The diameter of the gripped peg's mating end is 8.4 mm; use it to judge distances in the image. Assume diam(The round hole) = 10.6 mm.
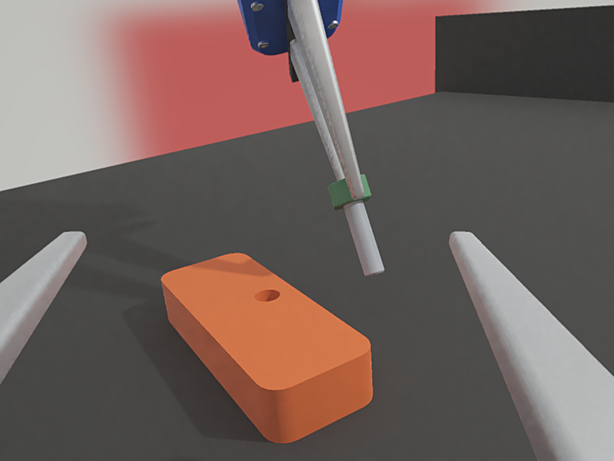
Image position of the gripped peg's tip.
(375, 274)
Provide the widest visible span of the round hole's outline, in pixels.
26 px
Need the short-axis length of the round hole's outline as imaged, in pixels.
12 px
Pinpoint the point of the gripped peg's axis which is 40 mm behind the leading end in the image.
(346, 182)
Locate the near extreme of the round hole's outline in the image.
(266, 301)
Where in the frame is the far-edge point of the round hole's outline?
(268, 289)
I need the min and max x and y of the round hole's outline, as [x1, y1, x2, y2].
[254, 289, 280, 301]
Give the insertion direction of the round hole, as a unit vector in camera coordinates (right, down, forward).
[0.08, 0.93, 0.36]
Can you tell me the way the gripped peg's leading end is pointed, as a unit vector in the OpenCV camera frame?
[0.29, 0.95, -0.12]
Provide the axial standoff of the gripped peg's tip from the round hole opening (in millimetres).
4.7 mm
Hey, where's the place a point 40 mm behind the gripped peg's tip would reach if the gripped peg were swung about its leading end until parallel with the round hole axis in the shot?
(371, 180)
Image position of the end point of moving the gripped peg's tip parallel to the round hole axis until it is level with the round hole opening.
(375, 284)
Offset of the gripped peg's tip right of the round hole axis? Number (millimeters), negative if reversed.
44.8
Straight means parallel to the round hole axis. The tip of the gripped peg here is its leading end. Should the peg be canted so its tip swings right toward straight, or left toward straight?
Left
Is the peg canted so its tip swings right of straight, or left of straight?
Right
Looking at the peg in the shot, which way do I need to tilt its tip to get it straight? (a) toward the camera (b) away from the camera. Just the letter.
b
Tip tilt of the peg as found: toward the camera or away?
As found, the tip is tilted 28° toward the camera.
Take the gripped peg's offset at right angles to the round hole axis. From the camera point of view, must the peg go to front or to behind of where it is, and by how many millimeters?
To front, 2.3 mm
